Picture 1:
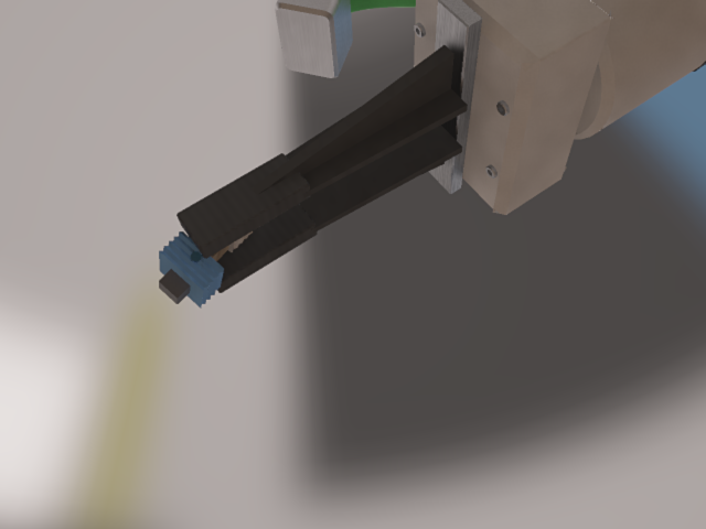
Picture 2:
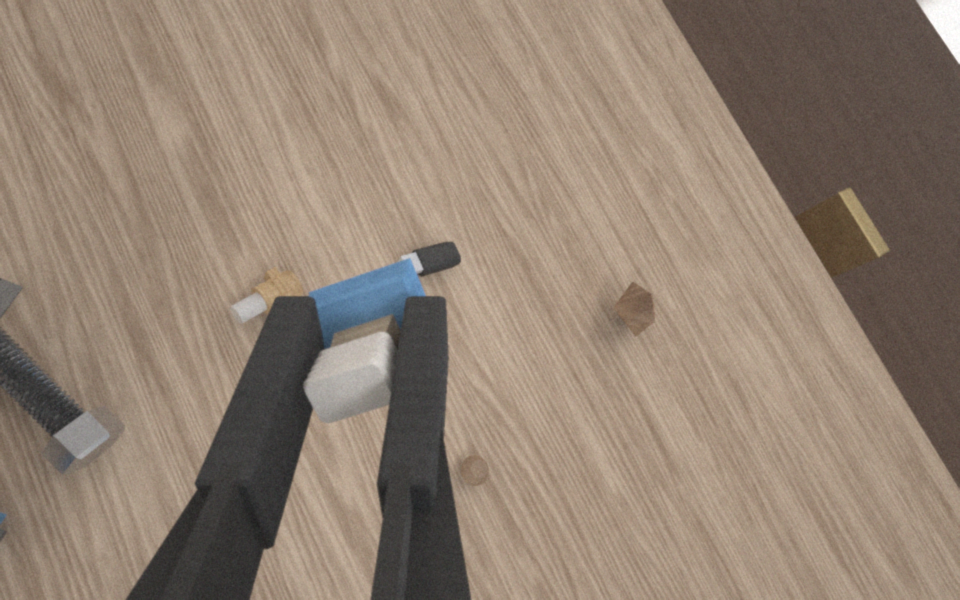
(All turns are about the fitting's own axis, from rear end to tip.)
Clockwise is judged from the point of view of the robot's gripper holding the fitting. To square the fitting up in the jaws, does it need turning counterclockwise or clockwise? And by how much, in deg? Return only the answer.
clockwise, 19°
